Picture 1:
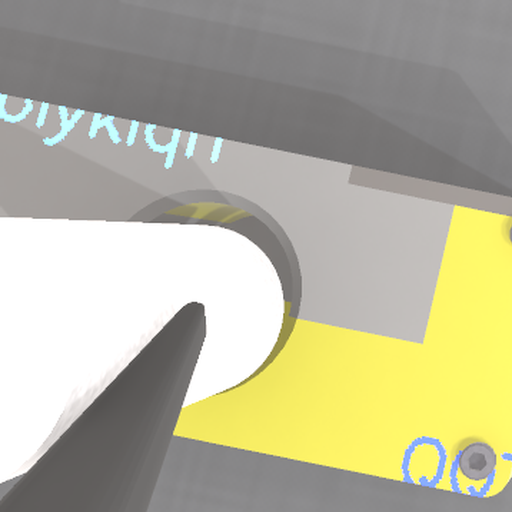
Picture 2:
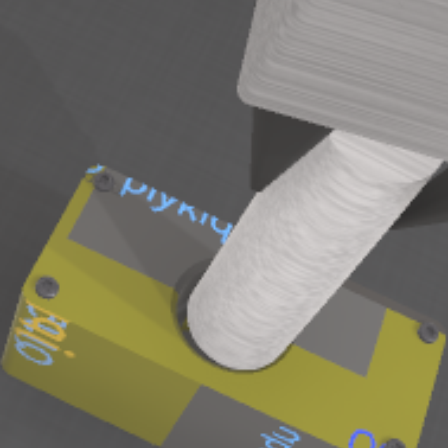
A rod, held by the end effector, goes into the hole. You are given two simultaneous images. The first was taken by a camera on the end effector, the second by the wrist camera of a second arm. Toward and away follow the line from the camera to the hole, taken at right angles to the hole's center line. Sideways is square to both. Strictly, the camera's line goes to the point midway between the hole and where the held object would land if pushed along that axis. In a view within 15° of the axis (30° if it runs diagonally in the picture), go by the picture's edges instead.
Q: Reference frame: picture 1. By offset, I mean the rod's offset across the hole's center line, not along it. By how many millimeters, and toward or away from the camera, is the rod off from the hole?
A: 0.7 mm toward the camera.
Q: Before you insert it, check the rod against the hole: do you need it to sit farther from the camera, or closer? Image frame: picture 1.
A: Farther
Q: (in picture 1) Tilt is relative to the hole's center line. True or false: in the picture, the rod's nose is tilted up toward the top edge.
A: True
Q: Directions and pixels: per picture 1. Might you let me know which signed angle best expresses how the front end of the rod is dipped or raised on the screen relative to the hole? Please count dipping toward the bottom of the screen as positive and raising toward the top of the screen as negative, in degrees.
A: -2°
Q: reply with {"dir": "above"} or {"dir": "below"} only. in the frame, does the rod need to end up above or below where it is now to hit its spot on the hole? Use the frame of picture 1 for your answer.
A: {"dir": "above"}
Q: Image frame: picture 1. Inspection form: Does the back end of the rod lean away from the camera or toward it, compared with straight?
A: The back end leans 2° toward the camera.
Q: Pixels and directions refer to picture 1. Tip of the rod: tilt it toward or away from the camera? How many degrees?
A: Toward, 2°
